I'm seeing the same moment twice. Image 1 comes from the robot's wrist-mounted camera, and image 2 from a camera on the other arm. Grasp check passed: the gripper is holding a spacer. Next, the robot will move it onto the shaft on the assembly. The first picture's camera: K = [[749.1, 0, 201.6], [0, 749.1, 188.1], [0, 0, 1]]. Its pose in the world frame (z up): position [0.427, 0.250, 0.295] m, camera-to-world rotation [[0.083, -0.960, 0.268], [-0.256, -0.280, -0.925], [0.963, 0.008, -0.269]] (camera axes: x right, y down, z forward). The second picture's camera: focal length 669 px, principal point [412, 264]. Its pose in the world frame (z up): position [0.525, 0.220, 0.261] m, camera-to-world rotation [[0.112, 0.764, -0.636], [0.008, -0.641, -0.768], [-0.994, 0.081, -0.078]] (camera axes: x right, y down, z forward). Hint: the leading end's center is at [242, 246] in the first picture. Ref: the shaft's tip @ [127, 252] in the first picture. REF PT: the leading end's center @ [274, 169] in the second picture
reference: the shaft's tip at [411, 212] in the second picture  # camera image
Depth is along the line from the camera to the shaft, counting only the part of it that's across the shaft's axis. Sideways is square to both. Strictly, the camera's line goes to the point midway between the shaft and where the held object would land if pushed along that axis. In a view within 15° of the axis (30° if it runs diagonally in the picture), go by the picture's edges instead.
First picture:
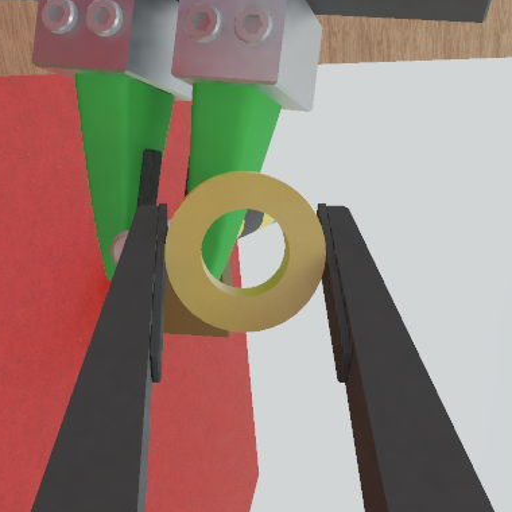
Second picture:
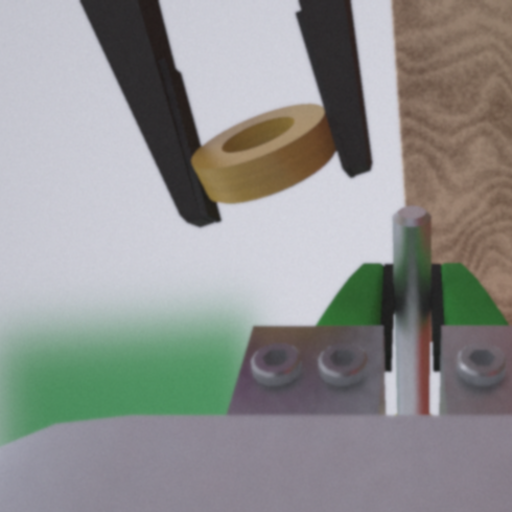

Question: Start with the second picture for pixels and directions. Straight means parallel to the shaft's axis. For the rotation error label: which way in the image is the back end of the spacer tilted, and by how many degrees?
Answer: Left, 16.9°

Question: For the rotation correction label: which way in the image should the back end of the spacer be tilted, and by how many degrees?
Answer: Right, 16.9°

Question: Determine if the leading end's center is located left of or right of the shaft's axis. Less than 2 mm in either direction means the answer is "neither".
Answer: Left

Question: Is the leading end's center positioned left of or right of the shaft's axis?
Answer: Left

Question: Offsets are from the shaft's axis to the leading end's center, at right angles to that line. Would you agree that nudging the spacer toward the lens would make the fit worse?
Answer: Yes

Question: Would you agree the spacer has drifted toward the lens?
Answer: Yes
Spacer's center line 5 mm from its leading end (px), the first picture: [244, 252]
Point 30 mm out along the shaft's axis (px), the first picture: [30, 284]
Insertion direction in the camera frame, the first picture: [0.29, -0.05, 0.96]
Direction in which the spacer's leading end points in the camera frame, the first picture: [0.00, -0.07, 1.00]
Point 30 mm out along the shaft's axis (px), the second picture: [410, 22]
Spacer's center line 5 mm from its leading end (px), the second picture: [260, 139]
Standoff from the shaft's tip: 9.9 mm
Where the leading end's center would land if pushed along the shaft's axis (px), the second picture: [281, 227]
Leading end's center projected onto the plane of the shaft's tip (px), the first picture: [258, 238]

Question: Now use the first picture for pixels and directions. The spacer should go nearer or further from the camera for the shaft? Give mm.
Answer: Further, 20.7 mm.

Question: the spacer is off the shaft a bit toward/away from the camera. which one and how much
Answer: toward, 20.7 mm
